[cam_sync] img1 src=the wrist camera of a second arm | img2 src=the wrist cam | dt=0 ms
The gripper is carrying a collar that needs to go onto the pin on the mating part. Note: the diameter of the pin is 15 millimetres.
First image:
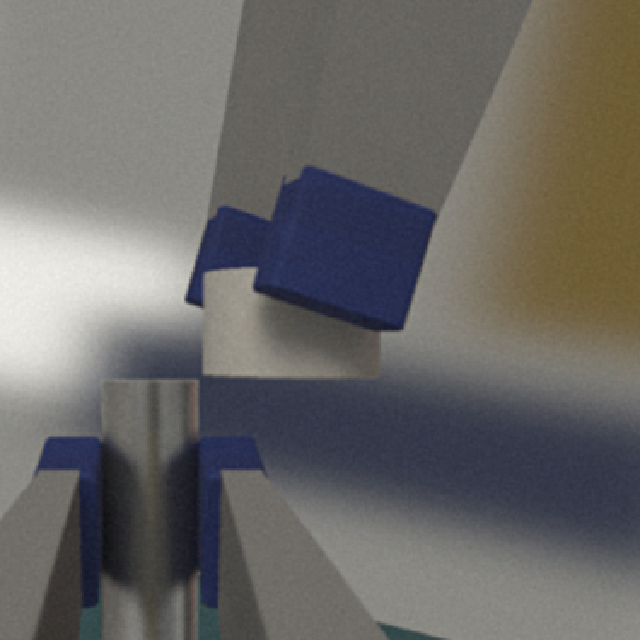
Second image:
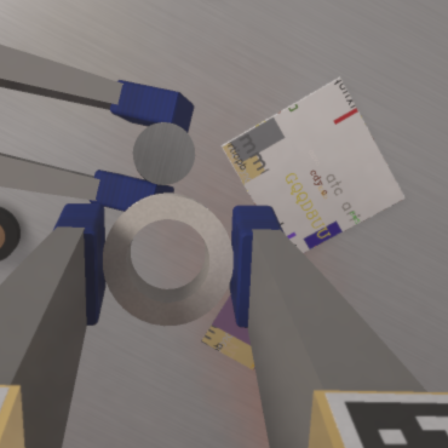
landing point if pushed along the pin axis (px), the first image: (290, 379)
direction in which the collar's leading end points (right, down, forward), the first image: [-0.01, 1.00, 0.09]
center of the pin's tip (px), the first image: (150, 380)
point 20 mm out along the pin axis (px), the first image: (150, 249)

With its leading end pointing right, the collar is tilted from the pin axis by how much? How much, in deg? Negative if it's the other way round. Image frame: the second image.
2
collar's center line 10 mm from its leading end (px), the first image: (291, 313)
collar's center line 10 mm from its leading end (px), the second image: (167, 257)
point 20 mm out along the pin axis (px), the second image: (166, 151)
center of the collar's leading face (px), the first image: (290, 376)

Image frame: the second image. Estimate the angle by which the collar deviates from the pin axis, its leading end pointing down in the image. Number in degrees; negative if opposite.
0
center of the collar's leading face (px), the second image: (167, 251)
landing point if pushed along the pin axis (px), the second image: (167, 251)
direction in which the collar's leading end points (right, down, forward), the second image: [0.02, -0.03, 1.00]
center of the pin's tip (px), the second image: (164, 153)

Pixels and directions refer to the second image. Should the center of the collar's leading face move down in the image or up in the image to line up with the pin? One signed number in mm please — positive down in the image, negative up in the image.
-23

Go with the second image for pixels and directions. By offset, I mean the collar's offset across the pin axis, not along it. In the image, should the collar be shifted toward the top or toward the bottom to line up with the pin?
Toward the top

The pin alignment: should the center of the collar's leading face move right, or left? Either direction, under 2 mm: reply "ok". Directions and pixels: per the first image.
left

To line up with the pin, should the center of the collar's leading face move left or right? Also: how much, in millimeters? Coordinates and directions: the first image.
22 mm left
